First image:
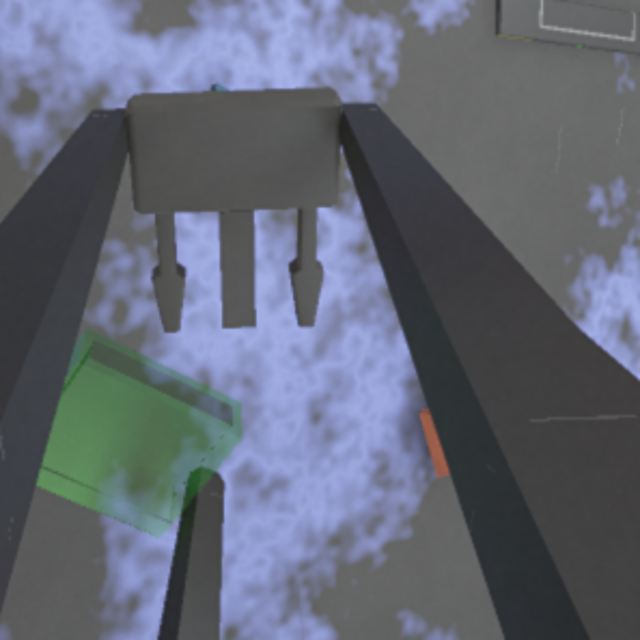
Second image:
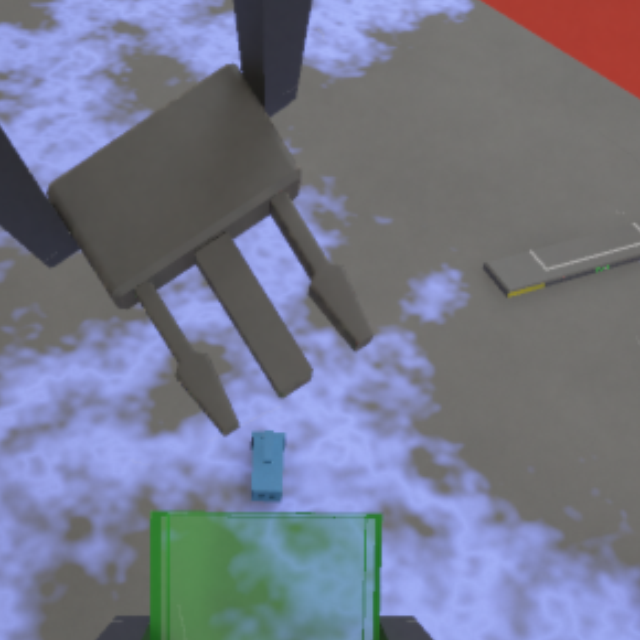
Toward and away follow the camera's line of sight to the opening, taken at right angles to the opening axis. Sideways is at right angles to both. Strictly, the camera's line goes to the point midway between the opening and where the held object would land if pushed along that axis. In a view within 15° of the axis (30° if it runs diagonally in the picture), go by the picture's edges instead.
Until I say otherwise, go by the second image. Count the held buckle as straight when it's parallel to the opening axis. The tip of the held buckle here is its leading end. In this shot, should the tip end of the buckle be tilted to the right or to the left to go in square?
It should be tilted to the left.

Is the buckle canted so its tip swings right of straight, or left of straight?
Right

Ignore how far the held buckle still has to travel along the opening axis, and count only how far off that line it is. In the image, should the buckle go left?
Yes
